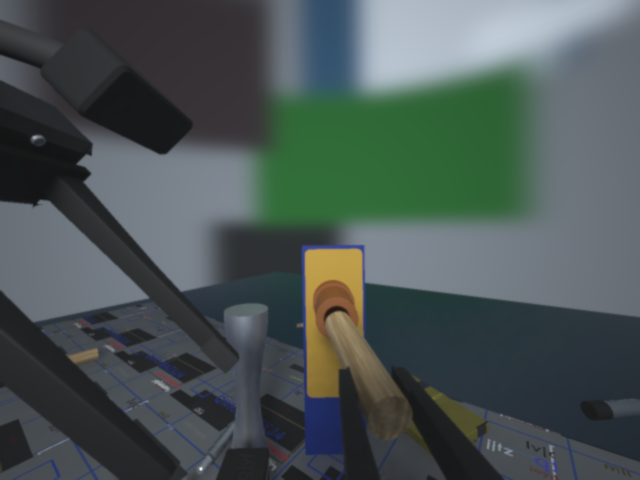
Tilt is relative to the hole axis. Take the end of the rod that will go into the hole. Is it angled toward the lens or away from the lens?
Toward the lens

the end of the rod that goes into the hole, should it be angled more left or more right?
right

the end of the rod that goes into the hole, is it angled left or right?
left
